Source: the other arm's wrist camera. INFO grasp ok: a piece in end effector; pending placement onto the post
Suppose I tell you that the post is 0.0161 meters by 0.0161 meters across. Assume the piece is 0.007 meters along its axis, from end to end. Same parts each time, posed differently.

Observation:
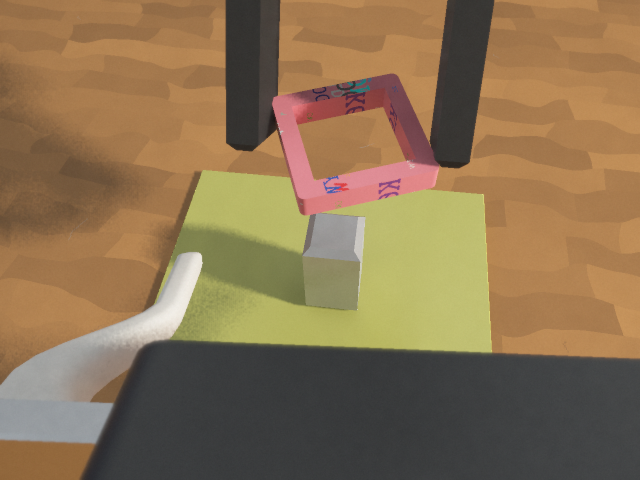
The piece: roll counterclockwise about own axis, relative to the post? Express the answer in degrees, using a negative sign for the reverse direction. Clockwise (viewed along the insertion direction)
21
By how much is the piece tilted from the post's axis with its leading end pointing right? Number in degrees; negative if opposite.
1
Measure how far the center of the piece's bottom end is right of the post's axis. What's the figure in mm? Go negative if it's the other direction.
3.9
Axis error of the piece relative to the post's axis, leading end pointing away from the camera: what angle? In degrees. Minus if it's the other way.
5
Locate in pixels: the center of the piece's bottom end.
[351, 150]

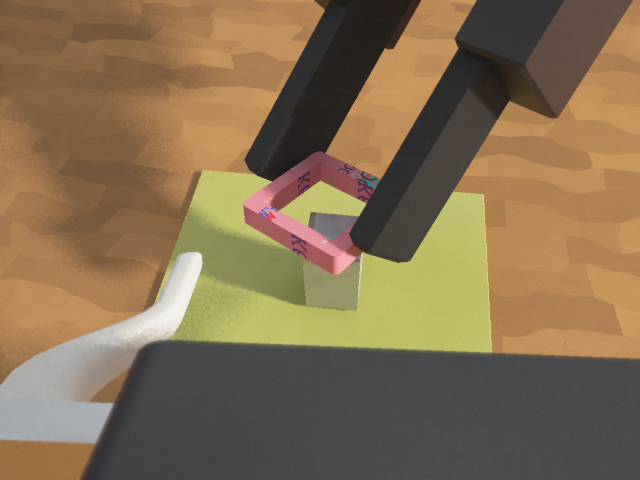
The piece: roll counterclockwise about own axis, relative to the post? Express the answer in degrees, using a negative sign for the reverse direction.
-32
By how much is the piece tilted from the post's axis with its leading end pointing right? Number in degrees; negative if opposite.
-1
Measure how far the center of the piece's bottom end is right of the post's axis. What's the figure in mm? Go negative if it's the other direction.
-2.3
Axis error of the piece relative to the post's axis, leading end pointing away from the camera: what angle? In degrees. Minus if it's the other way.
-10
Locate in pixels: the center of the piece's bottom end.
[326, 217]

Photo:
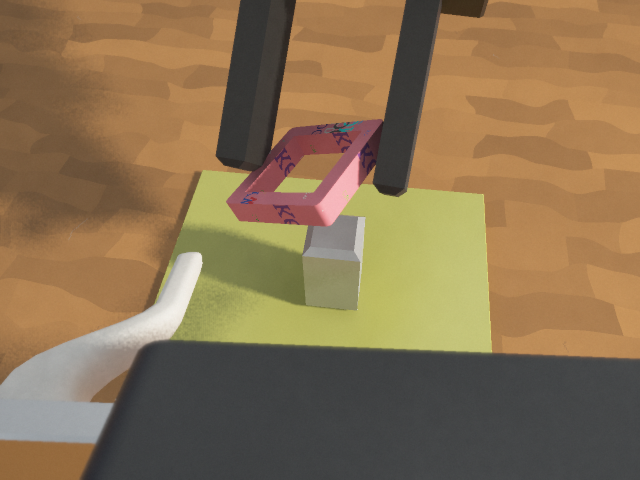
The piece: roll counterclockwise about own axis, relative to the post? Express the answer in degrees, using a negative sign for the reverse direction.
-23
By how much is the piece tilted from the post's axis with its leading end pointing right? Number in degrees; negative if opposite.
24
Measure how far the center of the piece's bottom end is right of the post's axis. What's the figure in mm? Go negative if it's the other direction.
-5.2
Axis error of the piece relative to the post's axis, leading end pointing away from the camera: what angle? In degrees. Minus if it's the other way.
-15
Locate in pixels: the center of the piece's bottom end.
[314, 181]

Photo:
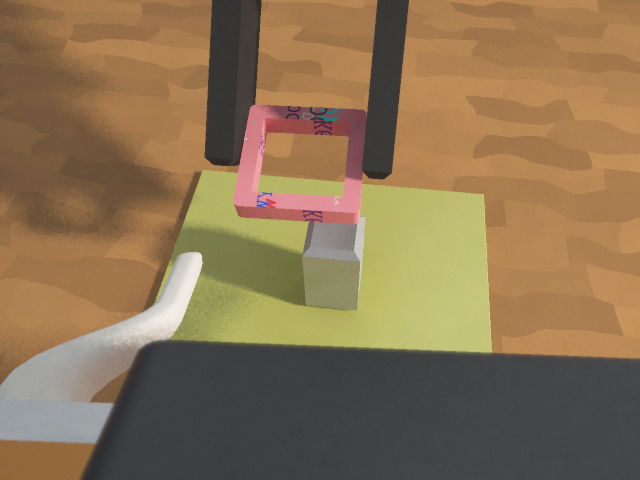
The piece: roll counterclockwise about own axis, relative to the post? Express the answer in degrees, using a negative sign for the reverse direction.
2
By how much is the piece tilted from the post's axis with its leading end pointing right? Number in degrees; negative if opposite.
2
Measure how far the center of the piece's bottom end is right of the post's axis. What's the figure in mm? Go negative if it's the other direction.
-8.0
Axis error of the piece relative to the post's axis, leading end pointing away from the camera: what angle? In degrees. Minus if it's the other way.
11
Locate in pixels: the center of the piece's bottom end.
[303, 169]

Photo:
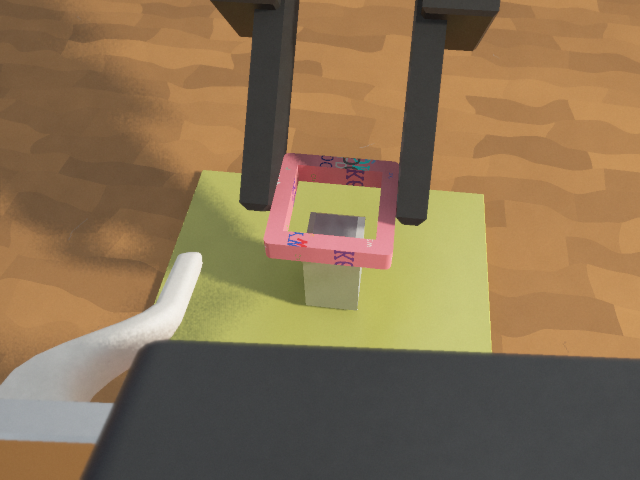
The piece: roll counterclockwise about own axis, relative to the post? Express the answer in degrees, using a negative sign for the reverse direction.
0
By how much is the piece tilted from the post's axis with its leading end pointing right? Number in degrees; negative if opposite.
0
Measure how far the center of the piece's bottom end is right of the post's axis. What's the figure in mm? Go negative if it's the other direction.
0.0
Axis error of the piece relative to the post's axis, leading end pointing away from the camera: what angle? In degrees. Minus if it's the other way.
0
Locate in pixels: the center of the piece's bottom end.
[334, 216]

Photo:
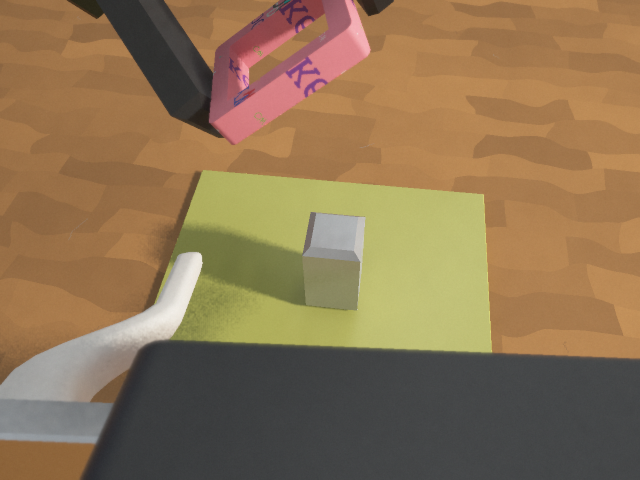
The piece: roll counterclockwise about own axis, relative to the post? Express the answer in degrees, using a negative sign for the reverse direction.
16
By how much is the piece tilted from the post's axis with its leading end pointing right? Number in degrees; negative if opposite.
33
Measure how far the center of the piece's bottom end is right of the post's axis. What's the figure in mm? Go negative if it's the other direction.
-8.5
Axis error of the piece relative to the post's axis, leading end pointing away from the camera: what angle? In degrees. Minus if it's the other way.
-6
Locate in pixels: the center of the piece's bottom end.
[293, 63]

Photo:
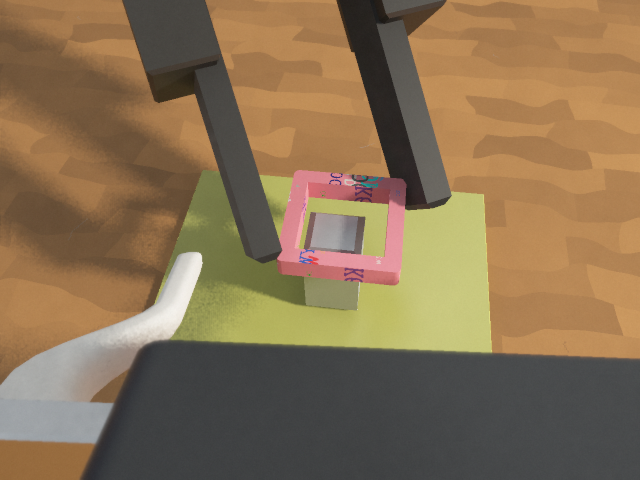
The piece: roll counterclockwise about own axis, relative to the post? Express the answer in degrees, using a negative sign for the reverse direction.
0
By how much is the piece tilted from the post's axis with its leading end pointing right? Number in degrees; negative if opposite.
0
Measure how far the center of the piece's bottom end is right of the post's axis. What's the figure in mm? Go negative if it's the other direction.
2.6
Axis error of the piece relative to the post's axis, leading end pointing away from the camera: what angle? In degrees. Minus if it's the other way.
1
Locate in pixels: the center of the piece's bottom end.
[343, 232]

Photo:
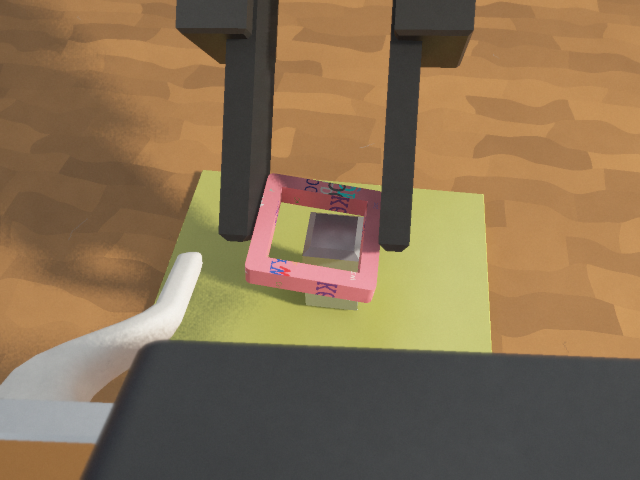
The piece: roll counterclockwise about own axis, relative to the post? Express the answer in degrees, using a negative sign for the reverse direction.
0
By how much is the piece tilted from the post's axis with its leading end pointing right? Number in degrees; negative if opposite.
-7
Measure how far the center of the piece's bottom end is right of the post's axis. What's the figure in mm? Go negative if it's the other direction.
-5.0
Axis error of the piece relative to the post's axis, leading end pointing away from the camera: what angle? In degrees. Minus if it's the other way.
1
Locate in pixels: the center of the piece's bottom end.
[316, 242]
